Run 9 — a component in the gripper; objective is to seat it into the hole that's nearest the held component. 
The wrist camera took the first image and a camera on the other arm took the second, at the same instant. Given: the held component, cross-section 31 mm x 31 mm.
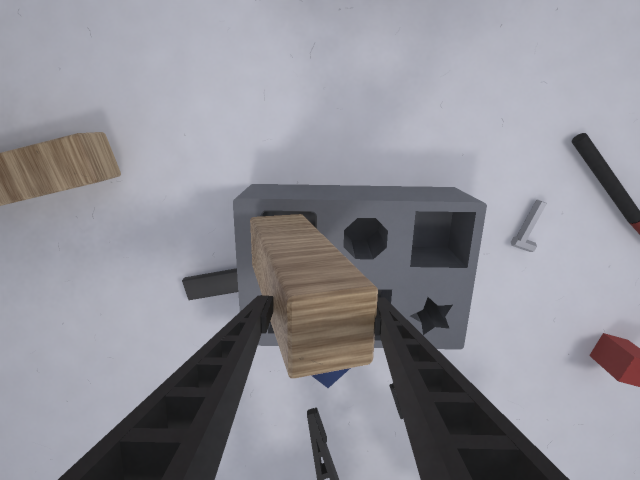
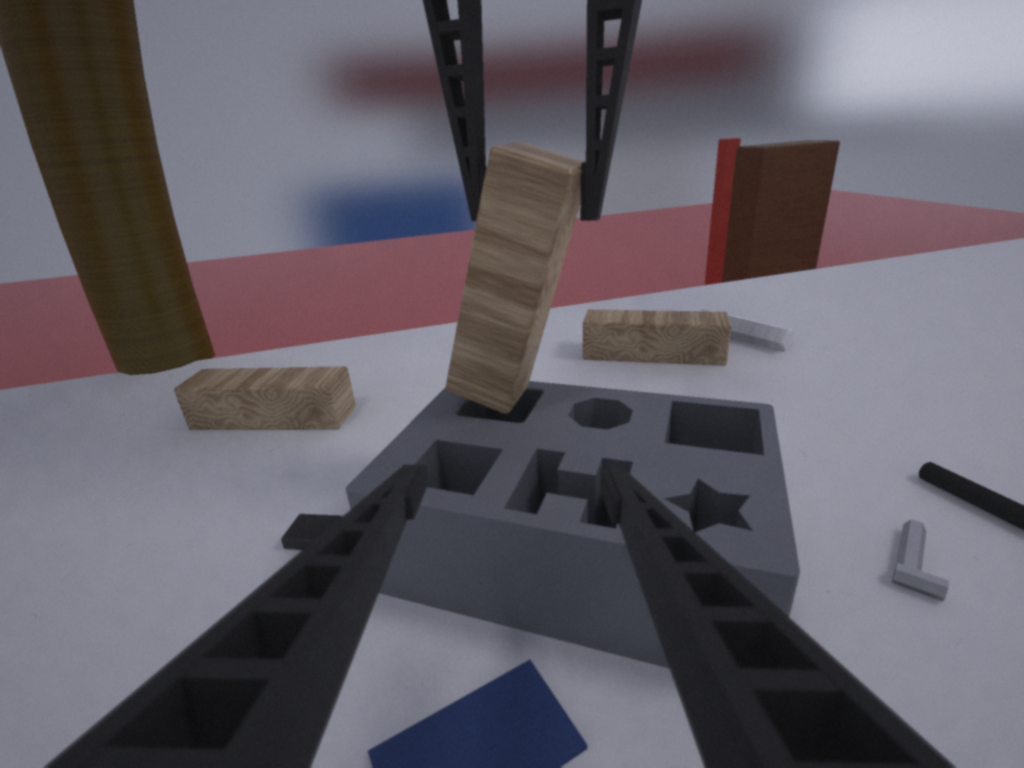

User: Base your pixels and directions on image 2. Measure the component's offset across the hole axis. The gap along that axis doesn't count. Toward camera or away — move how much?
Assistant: 3 mm toward the camera.

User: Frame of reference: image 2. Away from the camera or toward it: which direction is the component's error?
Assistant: Away from the camera.

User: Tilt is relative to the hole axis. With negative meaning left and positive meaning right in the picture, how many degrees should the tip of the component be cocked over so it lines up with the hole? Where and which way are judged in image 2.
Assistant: 16.0°

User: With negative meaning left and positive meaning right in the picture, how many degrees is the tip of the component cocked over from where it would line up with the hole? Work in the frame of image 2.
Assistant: -16.0°

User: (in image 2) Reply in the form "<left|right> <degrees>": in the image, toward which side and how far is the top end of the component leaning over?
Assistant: right 16.0

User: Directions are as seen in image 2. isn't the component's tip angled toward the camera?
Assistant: no

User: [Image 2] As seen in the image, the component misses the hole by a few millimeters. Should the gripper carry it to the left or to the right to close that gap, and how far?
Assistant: To the right, 6 mm
